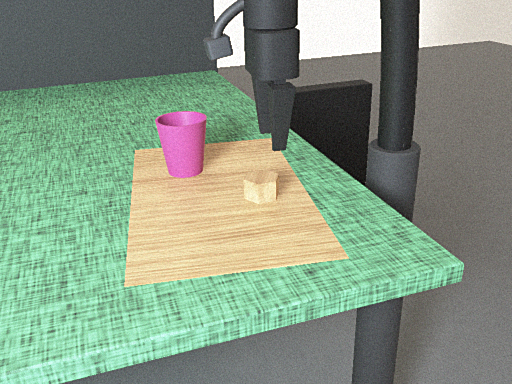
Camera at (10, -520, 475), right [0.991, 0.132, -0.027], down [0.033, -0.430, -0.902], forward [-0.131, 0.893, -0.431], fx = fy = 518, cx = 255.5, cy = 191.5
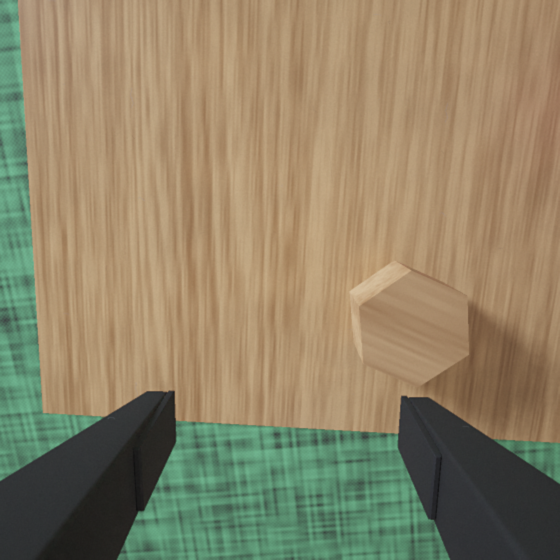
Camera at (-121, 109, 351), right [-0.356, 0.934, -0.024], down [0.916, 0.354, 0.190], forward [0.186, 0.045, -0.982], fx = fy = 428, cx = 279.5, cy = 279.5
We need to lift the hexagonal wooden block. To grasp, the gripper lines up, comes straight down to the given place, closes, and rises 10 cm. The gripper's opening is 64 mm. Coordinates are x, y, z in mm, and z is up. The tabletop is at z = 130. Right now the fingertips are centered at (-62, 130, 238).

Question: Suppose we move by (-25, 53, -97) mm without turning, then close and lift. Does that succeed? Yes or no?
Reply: Yes

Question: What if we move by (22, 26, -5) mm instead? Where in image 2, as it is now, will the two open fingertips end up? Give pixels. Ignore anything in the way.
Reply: (237, 494) and (443, 500)

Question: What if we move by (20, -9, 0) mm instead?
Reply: (126, 464) and (342, 470)

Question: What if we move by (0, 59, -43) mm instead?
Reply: (346, 411) and (510, 415)

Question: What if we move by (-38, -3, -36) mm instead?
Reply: (226, 270) and (408, 273)

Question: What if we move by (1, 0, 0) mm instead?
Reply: (175, 418) and (397, 423)

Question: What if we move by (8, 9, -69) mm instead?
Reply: (229, 361) and (371, 364)

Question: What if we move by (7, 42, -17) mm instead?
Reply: (299, 450) and (492, 455)
